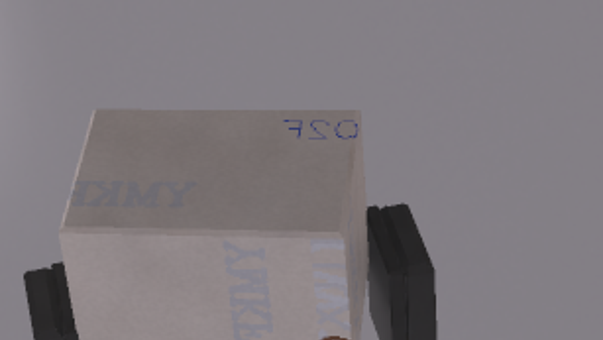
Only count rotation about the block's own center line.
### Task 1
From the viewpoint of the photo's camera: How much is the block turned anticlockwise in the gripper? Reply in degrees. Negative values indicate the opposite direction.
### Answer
-18

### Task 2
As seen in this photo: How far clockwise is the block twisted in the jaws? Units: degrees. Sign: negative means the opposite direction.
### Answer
18
